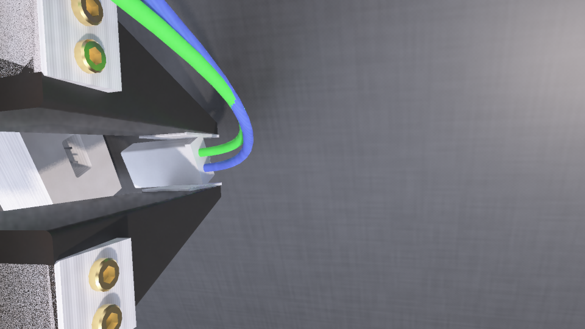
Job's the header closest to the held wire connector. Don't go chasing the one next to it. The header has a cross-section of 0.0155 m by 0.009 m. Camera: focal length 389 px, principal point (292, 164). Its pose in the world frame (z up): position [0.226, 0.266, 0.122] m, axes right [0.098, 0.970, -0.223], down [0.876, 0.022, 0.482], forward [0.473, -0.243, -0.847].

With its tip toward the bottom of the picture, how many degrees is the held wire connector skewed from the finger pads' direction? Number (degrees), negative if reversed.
1
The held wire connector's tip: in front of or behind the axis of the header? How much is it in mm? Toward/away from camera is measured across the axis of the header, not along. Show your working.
Tip at (134, 165), header at (77, 155)
Gap along the axis ≈ 22.7 mm
Pushed straight in, it lands at (83, 164)
Its miss has a component of 5.6 px away from the viewer
Scale that way ≈ 2.02 px/mm
Offset = 5.6 / 2.02 = 2.8 mm
So: 2.8 mm behind
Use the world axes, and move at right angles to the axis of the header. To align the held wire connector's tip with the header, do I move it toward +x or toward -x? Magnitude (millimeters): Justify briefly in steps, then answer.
Move toward the bottom of the picture ≈ -3.5 mm, along [0.87, 0.00, 0.49]
Move away from the viewer ≈ -2.8 mm, along [0.49, 0.00, -0.87]
x: -3.5 × 0.87 + -2.8 × 0.49 = -4.4 mm
So: 4.4 mm -x
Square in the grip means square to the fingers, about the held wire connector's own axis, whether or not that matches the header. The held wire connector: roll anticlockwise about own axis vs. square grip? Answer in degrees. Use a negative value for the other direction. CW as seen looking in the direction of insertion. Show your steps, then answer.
Across its tip, its midline runs from (126, 147) to (141, 183)
Square in the fingers, that would run from (132, 145) to (135, 185)
So it's rolled about 25° anticlockwise
So: 25
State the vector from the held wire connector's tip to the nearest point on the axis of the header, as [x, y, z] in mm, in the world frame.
[-4.4, 0.0, 0.7]
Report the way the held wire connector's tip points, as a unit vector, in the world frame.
[0.10, -0.99, 0.00]
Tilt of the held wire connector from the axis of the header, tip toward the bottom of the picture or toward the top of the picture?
down
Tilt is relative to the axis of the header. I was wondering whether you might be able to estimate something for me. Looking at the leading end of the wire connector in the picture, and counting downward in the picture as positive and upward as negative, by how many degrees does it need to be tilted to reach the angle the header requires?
-5°
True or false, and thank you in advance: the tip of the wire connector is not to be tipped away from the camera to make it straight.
True
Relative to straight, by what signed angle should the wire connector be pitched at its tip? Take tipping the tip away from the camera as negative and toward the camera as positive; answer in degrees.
+3°
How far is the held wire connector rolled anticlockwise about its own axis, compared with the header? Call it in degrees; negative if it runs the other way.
-2
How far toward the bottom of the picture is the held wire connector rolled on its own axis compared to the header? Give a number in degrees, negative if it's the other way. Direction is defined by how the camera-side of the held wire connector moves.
-2
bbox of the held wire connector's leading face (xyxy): [119, 142, 147, 188]
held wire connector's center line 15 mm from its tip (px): (169, 163)
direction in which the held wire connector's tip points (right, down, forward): [-0.95, 0.07, 0.29]
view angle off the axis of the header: 47 deg
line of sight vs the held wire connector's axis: 51 deg
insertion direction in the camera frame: [-0.97, -0.02, 0.24]
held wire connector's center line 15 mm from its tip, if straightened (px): (170, 166)
